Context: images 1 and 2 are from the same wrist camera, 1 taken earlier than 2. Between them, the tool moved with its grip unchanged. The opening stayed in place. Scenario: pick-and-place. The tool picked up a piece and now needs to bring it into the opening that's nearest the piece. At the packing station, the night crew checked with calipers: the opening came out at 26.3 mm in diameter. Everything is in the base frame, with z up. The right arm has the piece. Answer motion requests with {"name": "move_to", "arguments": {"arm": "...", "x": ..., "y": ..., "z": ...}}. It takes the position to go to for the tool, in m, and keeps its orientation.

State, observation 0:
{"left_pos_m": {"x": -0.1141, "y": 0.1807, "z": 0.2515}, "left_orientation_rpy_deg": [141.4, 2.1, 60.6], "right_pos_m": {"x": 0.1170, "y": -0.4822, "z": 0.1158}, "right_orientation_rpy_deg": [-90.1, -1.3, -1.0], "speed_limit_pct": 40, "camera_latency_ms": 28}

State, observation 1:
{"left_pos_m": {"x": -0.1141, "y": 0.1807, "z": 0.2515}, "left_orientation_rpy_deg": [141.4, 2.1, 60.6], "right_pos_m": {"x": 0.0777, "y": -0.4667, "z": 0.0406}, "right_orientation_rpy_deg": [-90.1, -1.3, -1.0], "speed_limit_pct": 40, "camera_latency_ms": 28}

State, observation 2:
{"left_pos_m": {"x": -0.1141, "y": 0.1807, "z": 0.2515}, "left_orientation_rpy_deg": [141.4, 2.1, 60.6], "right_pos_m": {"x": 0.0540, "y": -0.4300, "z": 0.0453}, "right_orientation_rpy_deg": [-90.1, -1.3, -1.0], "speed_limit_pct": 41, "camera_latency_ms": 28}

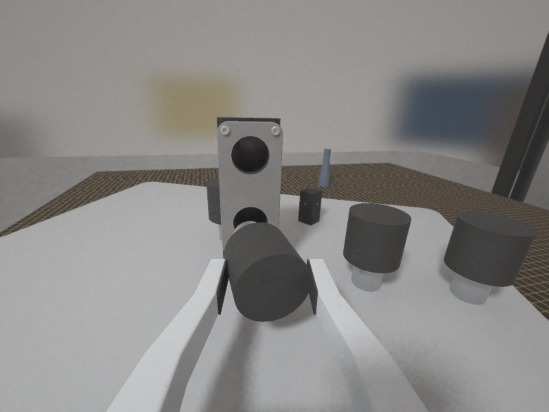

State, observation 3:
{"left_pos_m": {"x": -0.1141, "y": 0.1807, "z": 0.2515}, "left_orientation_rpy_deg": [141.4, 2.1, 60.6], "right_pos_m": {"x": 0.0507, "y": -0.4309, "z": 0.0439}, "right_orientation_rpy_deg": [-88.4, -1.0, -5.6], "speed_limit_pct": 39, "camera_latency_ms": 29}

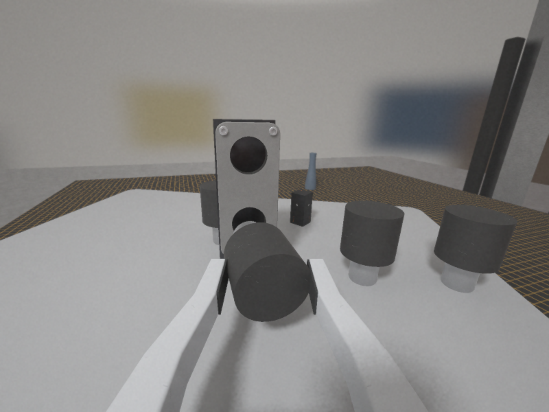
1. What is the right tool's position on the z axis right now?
0.0439 m

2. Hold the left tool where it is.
{"name": "move_to", "arguments": {"arm": "left", "x": -0.1141, "y": 0.1807, "z": 0.2515}}
